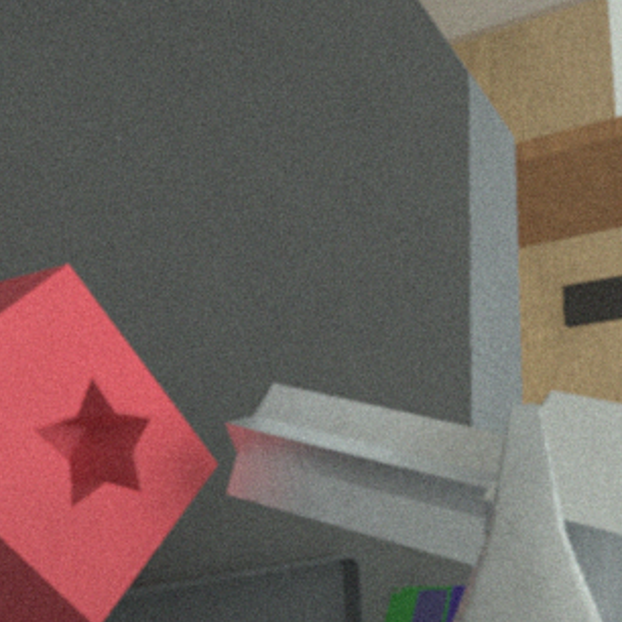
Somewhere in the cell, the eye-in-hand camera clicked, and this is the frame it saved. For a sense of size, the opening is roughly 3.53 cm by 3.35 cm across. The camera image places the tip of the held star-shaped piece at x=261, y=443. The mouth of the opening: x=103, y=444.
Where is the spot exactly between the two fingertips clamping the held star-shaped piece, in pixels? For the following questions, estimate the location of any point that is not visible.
x=525, y=482
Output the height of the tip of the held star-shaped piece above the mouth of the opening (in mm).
35
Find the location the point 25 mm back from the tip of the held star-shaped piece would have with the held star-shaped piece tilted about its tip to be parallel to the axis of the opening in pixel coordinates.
x=335, y=434
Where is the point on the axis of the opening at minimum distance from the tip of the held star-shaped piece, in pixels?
x=202, y=432
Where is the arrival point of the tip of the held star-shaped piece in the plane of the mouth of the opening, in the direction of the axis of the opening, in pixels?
x=168, y=453
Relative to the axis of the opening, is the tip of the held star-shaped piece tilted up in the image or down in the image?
up
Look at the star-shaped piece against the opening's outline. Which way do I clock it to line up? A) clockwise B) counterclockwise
B
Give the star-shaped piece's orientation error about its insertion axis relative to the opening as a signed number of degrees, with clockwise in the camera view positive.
7°
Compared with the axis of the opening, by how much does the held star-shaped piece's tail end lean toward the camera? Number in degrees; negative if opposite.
-2
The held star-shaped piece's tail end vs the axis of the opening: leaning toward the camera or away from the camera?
away
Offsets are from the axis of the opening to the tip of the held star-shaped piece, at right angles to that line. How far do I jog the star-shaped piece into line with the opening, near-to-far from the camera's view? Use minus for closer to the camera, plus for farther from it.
-21 mm
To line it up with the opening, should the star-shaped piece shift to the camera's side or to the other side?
the camera's side
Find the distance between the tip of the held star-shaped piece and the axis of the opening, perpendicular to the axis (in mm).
22
